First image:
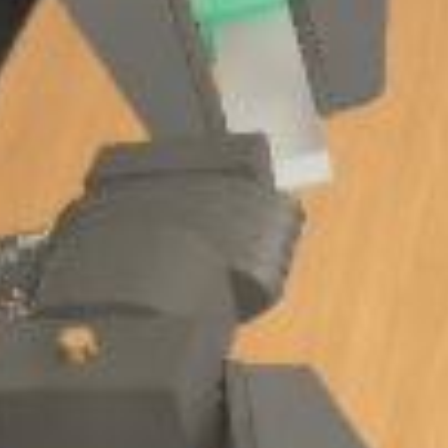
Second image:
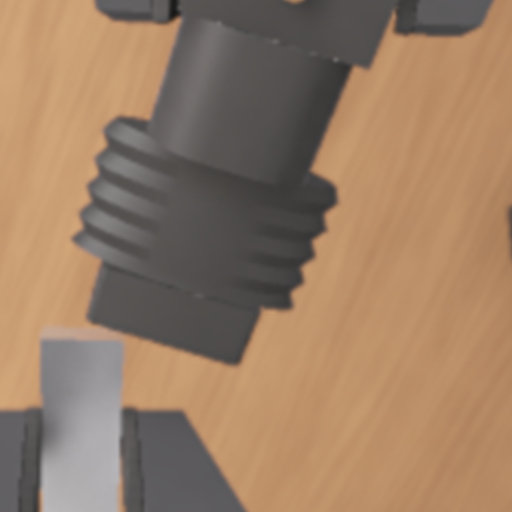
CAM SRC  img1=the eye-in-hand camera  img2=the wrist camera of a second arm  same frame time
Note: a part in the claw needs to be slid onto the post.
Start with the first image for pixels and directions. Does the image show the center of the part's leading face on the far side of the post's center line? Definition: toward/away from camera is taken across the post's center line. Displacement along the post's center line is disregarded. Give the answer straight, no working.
No
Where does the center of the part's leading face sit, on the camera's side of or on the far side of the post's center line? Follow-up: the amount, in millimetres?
2.8 mm to the camera's side
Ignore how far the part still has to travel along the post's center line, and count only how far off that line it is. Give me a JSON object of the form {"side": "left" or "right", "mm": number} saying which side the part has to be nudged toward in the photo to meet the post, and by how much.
{"side": "right", "mm": 11.9}
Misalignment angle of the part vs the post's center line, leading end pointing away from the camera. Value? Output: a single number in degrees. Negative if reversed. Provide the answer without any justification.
-1
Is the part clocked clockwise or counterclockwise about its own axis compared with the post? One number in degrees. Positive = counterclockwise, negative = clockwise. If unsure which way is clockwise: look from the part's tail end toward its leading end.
-2
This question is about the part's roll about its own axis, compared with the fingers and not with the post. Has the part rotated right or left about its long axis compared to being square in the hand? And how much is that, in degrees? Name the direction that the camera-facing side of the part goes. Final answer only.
13° left
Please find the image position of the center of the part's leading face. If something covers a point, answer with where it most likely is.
(191, 185)
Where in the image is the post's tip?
(283, 175)
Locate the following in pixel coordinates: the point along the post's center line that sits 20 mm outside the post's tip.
(300, 255)
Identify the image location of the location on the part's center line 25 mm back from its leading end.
(145, 298)
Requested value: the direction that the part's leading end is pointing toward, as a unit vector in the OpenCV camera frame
[0.27, -0.65, 0.71]
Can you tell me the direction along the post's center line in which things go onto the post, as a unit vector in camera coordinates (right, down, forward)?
[0.01, -0.62, 0.78]
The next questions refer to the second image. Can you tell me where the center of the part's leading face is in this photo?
(163, 325)
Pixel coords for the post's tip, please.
(82, 333)
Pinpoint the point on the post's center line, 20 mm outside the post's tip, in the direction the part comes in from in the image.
(83, 199)
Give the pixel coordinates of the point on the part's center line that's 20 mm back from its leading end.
(211, 191)
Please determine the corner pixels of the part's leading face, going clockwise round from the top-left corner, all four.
(93, 284), (236, 328), (239, 369), (83, 322)
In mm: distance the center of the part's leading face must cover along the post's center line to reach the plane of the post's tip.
3.2 mm
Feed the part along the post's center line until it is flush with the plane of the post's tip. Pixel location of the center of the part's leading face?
(162, 346)
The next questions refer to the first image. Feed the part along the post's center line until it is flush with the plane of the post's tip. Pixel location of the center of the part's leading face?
(189, 173)
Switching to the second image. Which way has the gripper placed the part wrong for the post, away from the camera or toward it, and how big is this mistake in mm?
Toward the camera, 3.6 mm.
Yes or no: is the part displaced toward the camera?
Yes
